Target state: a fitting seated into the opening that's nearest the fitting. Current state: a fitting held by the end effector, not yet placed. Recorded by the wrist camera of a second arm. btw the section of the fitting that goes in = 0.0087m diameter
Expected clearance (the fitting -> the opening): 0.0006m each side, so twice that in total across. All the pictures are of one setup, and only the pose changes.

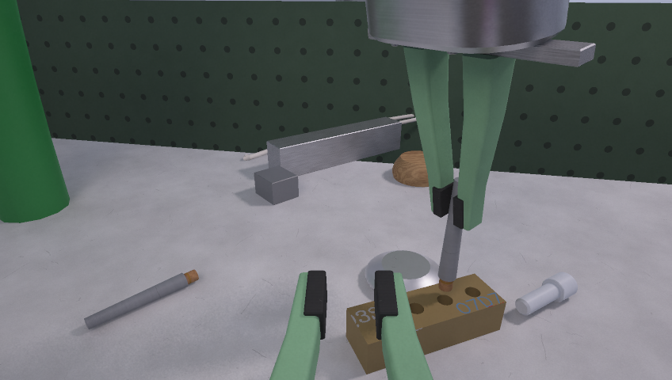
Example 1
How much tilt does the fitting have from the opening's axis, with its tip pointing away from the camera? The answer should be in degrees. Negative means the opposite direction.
0.0

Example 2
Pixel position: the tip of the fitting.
[445, 287]

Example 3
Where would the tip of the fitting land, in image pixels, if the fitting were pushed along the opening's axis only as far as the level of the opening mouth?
[444, 295]

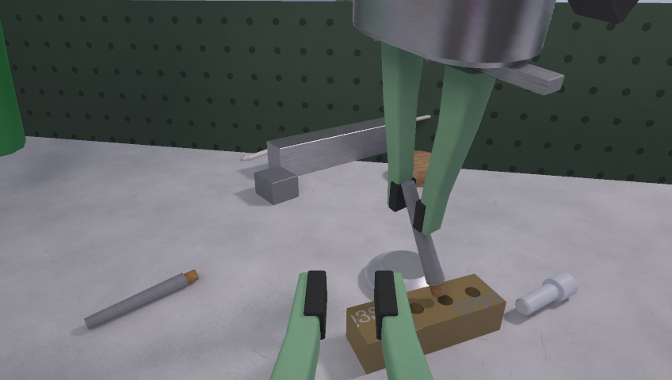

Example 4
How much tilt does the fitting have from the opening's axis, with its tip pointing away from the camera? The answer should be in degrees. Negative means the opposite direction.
-1.6

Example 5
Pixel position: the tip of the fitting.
[438, 292]

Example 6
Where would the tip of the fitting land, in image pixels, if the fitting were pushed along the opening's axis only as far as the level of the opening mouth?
[437, 301]

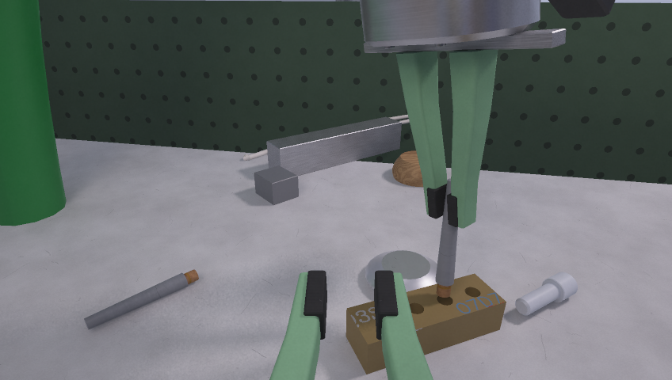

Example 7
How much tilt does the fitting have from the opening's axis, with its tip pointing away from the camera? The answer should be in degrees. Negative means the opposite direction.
-8.0

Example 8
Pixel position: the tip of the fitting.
[443, 294]

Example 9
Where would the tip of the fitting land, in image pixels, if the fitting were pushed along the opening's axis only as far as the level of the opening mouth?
[442, 297]

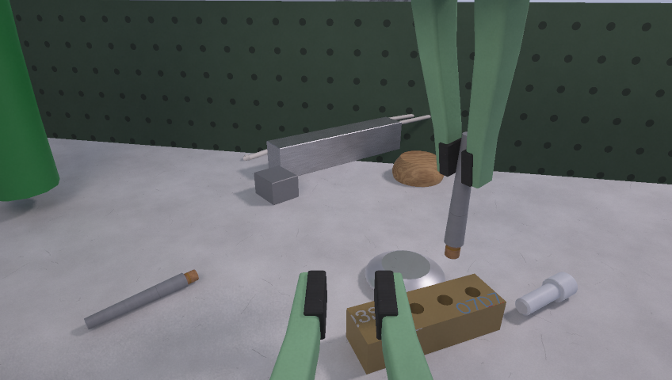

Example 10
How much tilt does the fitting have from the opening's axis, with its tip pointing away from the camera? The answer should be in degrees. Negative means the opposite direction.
0.0

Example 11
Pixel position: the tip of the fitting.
[451, 255]

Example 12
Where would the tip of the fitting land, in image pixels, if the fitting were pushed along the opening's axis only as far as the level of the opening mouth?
[445, 300]
